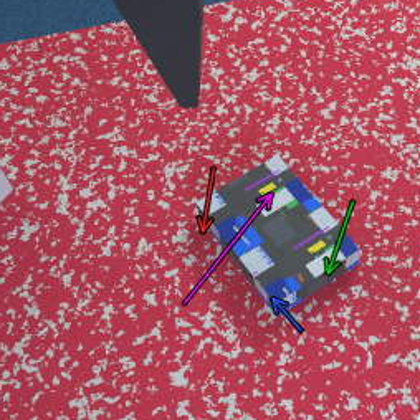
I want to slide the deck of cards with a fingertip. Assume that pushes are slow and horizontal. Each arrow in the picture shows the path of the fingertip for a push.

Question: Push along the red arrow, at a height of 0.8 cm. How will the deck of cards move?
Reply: It slides, and turns counterclockwise by about 25° (seen from above).
